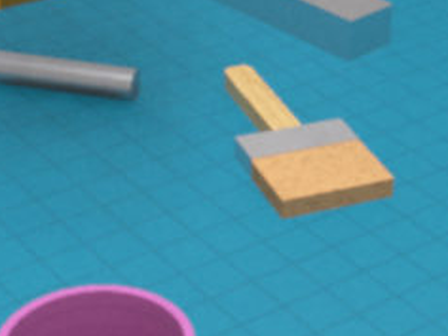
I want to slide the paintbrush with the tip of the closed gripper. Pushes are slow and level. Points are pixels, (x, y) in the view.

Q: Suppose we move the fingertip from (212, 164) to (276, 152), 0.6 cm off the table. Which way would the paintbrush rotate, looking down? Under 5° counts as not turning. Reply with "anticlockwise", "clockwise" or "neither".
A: neither
